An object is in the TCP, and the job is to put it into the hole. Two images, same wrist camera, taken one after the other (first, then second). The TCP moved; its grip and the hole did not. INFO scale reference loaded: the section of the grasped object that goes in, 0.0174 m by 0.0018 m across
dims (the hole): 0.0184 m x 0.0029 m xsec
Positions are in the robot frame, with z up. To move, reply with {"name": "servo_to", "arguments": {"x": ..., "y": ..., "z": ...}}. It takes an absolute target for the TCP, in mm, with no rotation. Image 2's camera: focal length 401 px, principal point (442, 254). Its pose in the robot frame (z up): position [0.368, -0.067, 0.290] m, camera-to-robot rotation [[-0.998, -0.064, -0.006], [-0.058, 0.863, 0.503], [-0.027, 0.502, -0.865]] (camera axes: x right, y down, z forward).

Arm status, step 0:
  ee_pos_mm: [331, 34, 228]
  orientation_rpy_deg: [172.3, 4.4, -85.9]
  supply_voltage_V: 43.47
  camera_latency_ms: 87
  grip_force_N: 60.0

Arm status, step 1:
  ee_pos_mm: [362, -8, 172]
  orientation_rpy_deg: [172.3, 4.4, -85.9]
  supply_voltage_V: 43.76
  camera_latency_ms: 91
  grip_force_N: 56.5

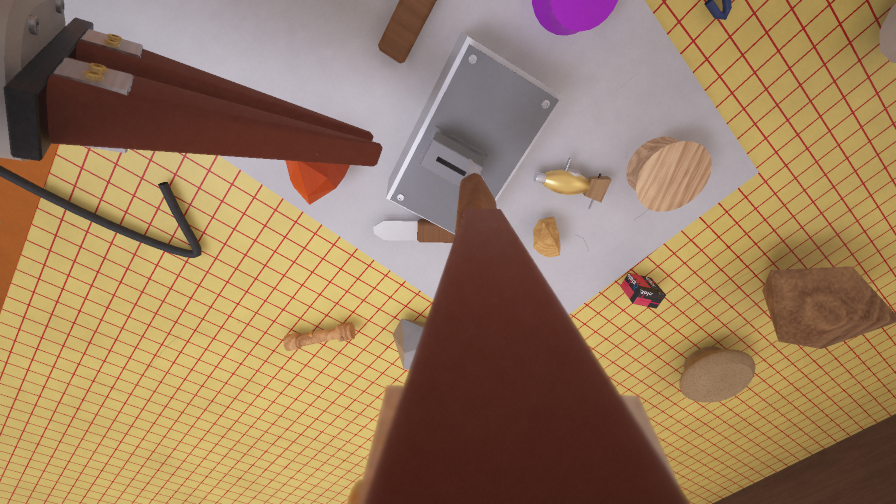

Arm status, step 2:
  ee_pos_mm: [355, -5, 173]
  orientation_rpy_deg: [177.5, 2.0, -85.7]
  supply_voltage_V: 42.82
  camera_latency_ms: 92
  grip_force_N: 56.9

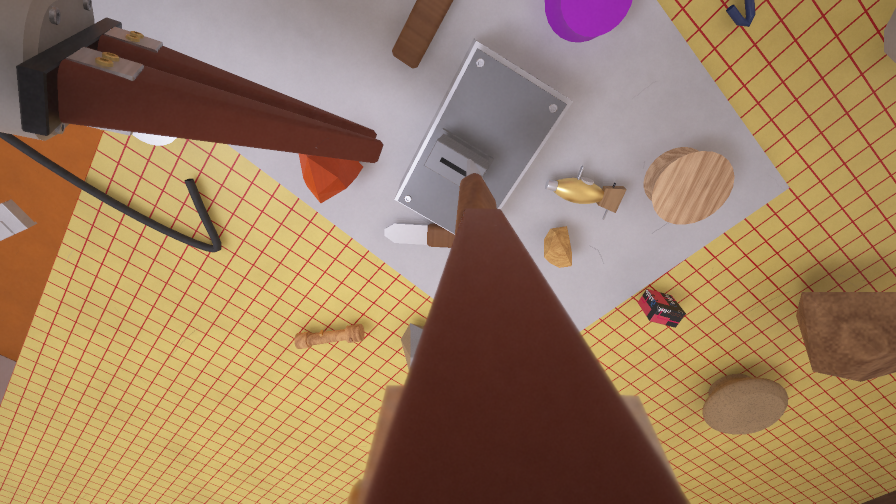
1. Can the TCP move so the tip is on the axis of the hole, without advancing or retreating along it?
{"name": "servo_to", "arguments": {"x": 369, "y": 0, "z": 171}}

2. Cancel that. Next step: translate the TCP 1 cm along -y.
{"name": "servo_to", "arguments": {"x": 355, "y": -15, "z": 173}}

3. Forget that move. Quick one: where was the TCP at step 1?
[362, -8, 172]
